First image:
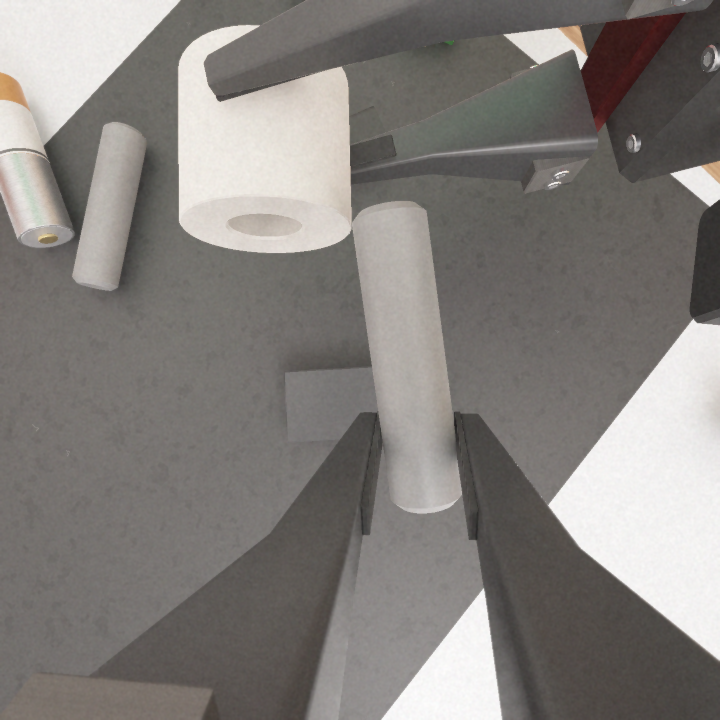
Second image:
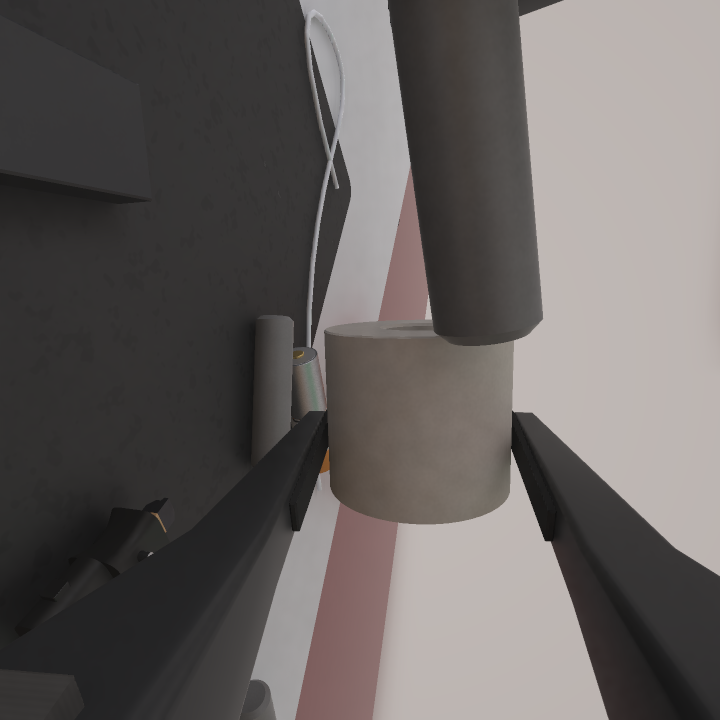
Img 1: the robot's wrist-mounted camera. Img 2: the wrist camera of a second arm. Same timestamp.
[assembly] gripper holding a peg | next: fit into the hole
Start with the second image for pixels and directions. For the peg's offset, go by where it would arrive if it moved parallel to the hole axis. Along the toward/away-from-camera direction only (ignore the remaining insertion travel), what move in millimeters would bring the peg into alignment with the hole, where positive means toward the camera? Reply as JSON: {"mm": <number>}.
{"mm": -31.7}
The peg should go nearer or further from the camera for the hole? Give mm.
Further, 31.7 mm.
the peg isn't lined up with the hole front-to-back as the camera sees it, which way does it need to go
back, away from the camera
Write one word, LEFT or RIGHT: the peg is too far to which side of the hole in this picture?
RIGHT
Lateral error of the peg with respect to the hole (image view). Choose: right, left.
Right
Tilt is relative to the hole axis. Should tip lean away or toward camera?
toward
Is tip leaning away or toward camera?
away
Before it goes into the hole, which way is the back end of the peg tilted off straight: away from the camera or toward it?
The back end is tilted 6° toward the camera.
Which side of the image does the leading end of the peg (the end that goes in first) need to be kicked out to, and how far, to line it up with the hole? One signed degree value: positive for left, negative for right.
7°
